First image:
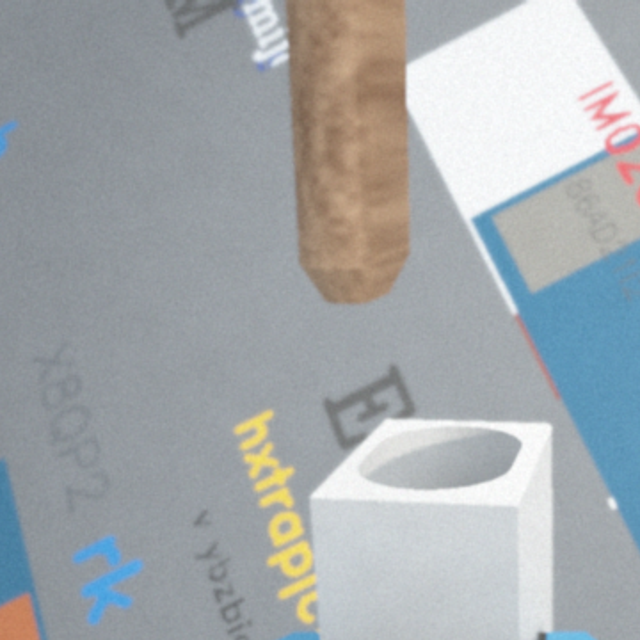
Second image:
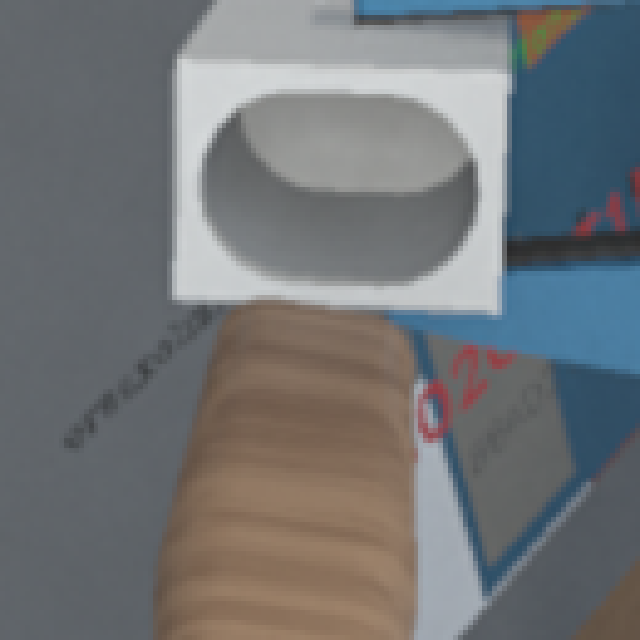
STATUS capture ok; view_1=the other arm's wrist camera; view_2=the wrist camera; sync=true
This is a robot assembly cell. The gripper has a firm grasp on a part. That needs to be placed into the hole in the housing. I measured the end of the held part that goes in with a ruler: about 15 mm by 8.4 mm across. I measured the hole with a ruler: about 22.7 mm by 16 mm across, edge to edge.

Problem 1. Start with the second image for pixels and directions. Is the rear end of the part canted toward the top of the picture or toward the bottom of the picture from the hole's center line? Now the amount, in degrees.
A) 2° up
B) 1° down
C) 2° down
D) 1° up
A

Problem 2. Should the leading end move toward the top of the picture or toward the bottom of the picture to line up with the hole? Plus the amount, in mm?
Up, 8.5 mm

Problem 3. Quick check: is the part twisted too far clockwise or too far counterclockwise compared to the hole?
clockwise

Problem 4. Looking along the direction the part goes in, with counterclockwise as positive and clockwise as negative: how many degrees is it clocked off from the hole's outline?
-8°

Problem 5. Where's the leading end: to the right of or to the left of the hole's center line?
Left

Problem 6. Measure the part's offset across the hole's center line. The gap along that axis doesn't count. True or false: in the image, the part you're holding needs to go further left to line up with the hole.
False
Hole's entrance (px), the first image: (442, 454)
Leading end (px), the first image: (357, 295)
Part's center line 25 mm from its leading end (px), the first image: (348, 37)
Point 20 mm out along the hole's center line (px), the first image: (436, 265)
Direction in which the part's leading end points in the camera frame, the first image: [-0.02, 0.95, 0.32]
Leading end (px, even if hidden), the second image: (314, 346)
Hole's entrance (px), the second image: (339, 189)
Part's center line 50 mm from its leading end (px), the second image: (291, 548)
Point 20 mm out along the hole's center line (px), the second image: (322, 247)
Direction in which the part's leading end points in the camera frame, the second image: [-0.04, -0.21, 0.98]
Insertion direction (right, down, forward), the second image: [0.00, -0.24, 0.97]
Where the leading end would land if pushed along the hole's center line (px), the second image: (329, 291)
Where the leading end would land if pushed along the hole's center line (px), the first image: (366, 450)
